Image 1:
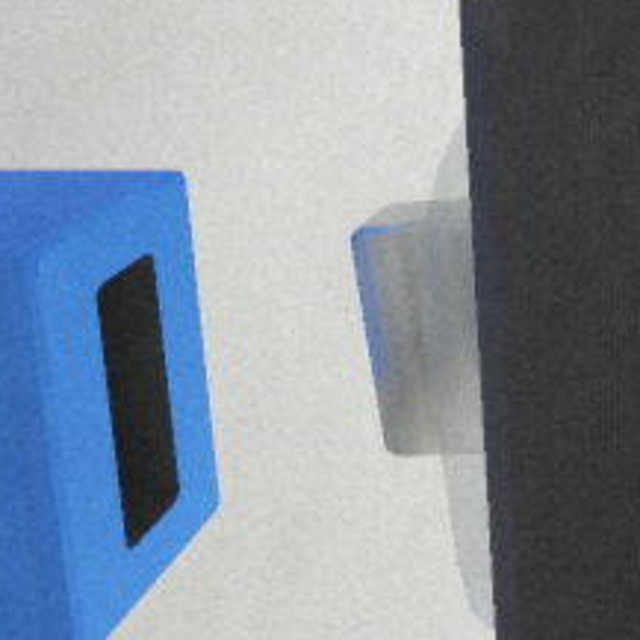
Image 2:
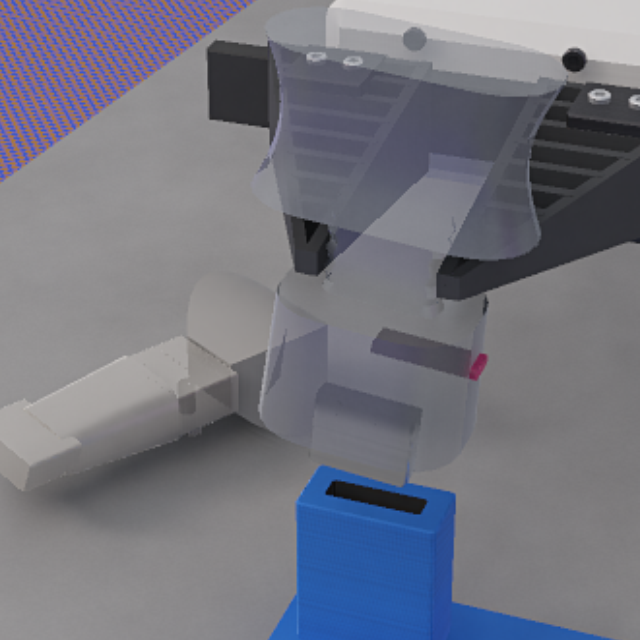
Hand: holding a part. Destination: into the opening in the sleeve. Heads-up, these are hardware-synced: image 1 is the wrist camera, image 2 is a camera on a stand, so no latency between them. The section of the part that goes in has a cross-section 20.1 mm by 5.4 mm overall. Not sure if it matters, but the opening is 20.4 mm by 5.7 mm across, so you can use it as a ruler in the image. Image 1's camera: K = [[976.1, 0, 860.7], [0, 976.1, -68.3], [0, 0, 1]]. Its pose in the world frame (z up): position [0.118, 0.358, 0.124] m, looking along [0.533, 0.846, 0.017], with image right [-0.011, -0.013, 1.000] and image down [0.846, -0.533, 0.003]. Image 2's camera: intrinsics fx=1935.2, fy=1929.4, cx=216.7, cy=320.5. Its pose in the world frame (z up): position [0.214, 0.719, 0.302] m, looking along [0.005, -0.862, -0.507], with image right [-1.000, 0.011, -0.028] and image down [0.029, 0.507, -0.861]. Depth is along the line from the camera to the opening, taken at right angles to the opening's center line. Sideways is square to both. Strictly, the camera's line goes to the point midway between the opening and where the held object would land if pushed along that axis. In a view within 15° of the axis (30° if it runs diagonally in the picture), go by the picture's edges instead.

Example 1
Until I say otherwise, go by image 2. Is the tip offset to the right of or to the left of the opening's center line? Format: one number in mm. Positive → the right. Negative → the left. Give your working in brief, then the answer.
Tip at (360, 467), opening at (376, 497)
Gap along the axis ≈ 13.2 mm
Pushed straight in, it lands at (359, 522)
Its miss has a component of 15.8 px to the left
Scale that way ≈ 5.02 px/mm
Offset = 15.8 / 5.02 = 3.1 mm
So: -3.1

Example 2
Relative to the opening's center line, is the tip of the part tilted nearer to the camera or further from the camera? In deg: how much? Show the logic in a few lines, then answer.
Tip at (360, 467)
50 mm back along its center line: (389, 240)
If it were straight, that would be at (363, 241)
The difference has a component of 2.4 px further from the camera
At about 2.59 px/mm, that's 2.4 / 2.59 = 0.9 mm
Its tail end leans asin(0.9 / 50) = 1° that way, so its tip points nearer to the camera
So: Nearer, 1°

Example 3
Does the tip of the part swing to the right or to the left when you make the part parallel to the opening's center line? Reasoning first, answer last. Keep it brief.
Tip at (360, 467)
50 mm back along its center line: (389, 240)
If it were straight, that would be at (363, 241)
The difference has a component of 26.5 px to the right
At about 5.53 px/mm, that's 26.5 / 5.53 = 4.8 mm
Its tail end leans asin(4.8 / 50) = 6° that way, so its tip points to the left
So: Right

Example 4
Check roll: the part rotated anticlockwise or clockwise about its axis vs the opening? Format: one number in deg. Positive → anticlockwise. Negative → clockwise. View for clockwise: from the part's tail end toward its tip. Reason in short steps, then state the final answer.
Across its tip, its midline runs from (314, 454) to (407, 481)
Matched to the opening, that would run from (314, 454) to (407, 481)
So it's rolled about 0°
So: 0

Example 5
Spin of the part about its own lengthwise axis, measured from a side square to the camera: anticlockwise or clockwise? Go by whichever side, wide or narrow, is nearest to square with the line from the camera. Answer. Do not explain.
Clockwise

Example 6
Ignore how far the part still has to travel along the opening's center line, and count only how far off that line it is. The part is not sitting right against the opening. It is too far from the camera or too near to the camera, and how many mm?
Too near to the camera, by 8.8 mm.

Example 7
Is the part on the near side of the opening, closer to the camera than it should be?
Yes
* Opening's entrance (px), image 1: (140, 399)
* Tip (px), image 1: (384, 329)
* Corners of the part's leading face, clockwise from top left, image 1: (348, 234), (382, 206), (416, 415), (386, 455)
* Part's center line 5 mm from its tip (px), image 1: (443, 326)
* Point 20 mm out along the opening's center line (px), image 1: (418, 397)
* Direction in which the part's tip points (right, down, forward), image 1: [-1.00, 0.07, 0.04]
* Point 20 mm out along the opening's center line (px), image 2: (377, 414)
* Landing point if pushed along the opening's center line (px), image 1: (221, 330)
